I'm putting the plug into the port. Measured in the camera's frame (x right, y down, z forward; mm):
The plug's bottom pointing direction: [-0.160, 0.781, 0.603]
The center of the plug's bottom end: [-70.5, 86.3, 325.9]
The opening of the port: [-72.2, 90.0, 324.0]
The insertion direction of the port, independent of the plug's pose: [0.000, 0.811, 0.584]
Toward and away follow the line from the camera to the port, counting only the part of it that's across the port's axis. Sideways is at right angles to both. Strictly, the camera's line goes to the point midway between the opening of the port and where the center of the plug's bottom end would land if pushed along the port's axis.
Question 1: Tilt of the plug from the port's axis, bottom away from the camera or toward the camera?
Away
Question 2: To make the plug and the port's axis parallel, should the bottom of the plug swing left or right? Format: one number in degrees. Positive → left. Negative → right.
-8.1
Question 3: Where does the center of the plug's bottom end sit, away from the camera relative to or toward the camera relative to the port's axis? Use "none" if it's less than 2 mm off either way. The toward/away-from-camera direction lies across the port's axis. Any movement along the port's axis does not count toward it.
Away
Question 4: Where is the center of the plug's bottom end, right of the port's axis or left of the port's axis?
Right
